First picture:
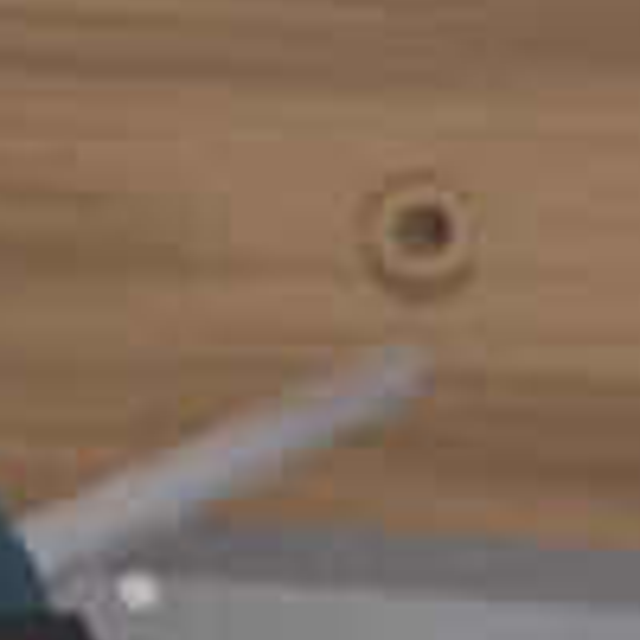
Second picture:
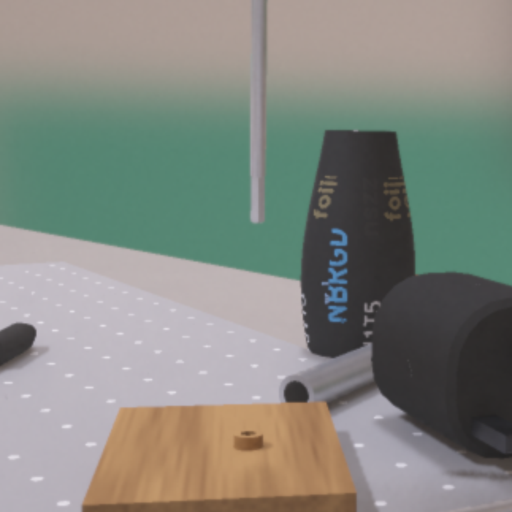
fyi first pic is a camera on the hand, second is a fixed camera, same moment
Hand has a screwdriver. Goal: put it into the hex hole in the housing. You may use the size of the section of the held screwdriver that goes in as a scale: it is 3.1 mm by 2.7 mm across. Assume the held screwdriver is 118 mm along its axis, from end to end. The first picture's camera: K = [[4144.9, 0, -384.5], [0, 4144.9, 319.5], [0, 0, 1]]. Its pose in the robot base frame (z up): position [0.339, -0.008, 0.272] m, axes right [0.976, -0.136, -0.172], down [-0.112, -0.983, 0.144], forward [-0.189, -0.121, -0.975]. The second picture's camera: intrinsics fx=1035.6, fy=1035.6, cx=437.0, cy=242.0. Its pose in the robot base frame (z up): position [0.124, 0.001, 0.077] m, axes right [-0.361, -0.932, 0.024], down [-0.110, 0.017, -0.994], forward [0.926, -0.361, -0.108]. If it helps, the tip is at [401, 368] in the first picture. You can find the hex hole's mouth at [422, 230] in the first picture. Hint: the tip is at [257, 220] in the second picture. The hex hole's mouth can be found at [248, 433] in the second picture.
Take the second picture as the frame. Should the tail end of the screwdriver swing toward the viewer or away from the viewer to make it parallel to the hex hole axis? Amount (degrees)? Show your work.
If it were straight, the screwdriver would be seen about 85° from end-on
It's seen about 70° from end-on
Its tail end leans 85 - 70 = 15° toward the viewer, so its tip points away from the viewer
Answer: 15° away
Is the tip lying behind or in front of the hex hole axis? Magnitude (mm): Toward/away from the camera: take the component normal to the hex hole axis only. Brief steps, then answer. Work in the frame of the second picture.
Tip at [257, 220], hex hole at [248, 433]
Gap along the axis ≈ 46.0 mm
Pushed straight in, it lands at [256, 435]
Its miss has a component of 2.4 px toward the viewer
Scale that way ≈ 1.36 px/mm
Offset = 2.4 / 1.36 = 1.8 mm
Answer: 1.8 mm in front
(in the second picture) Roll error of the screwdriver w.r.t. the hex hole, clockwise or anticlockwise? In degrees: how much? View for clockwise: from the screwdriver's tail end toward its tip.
Unclear from this view: probably between 20° clockwise and 10° anticlockwise. A closer look or another angle would help.
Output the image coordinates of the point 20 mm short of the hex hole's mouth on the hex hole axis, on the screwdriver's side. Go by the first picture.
[428, 272]
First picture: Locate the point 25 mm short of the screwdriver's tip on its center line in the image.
[264, 438]
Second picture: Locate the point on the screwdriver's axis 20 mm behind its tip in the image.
[258, 127]
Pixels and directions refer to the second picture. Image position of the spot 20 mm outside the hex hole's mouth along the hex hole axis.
[248, 341]
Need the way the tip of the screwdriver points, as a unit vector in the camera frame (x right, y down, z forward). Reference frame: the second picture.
[-0.07, 0.93, 0.36]
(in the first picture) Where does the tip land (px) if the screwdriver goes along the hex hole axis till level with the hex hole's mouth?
[392, 254]
